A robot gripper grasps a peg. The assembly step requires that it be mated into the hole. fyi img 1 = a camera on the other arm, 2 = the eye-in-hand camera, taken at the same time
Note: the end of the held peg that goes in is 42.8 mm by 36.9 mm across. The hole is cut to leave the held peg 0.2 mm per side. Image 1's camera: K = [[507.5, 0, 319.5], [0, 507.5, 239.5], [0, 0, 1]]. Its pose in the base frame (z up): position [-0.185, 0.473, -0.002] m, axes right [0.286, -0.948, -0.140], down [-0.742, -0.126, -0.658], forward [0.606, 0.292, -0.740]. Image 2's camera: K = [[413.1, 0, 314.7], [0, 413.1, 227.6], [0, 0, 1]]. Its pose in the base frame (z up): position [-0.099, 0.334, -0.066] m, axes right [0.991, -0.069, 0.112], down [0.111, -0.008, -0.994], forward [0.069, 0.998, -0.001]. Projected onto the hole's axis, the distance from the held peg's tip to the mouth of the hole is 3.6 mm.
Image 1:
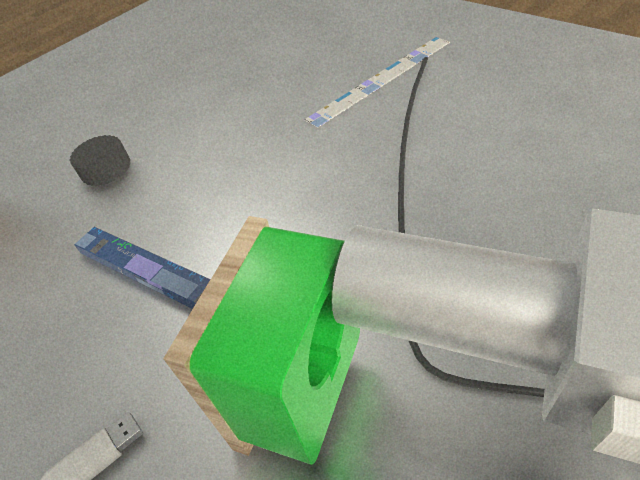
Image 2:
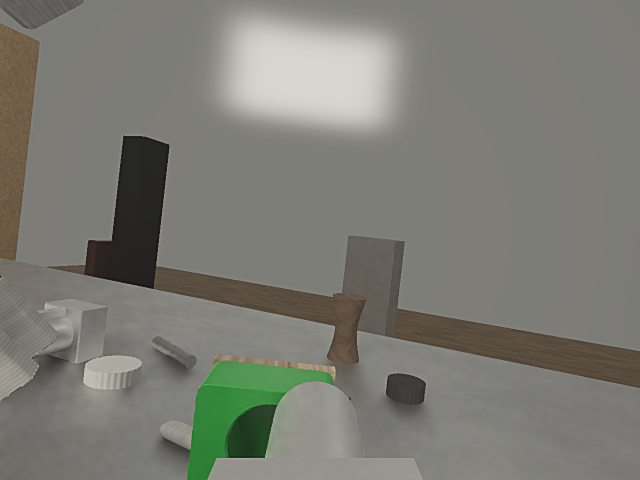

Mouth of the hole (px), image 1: (328, 337)
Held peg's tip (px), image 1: (349, 274)
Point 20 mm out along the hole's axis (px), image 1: (380, 350)
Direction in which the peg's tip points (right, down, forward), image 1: [-0.93, -0.18, 0.33]
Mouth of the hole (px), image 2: (268, 447)
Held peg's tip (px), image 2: (315, 423)
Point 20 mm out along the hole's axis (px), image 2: (263, 474)
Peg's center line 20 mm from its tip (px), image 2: (315, 447)
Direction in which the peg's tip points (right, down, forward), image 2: [0.00, 0.00, 1.00]
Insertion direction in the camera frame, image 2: [-0.01, 0.00, 1.00]
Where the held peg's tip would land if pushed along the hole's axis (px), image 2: (315, 419)
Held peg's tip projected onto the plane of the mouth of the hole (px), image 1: (340, 272)

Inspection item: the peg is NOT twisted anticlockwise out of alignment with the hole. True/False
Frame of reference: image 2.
False

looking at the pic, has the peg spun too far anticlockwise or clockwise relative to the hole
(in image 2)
anticlockwise

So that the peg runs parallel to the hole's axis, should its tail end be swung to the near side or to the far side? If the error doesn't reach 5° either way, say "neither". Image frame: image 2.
neither

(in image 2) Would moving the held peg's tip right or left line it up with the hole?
Left

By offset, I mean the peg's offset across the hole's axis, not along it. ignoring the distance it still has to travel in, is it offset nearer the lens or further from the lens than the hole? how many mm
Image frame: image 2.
nearer the lens, 14.6 mm
